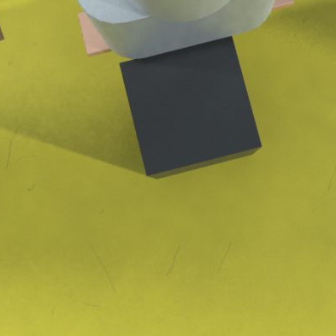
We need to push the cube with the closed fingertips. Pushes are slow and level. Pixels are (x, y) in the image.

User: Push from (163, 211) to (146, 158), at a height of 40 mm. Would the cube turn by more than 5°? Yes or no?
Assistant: Yes
